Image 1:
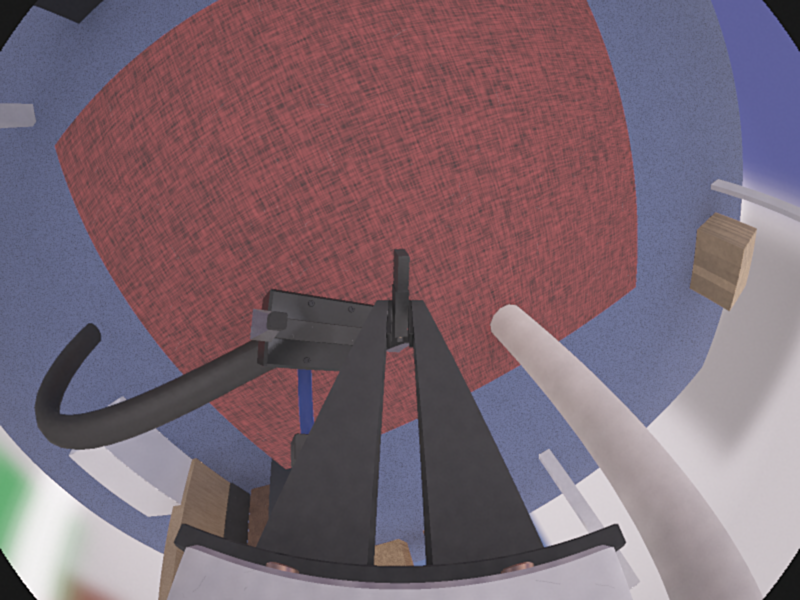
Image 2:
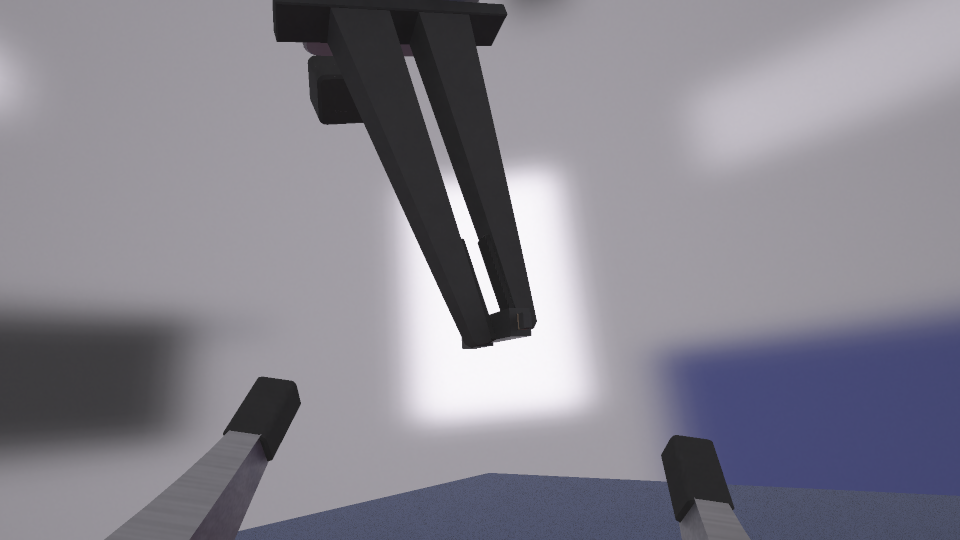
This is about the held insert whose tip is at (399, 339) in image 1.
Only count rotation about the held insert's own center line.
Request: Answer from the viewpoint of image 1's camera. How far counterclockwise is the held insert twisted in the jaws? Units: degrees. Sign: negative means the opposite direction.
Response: +13

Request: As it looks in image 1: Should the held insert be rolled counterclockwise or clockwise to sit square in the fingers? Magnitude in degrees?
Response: Clockwise, 13 degrees

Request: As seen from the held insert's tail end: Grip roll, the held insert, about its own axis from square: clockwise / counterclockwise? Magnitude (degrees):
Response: Counterclockwise, 13 degrees
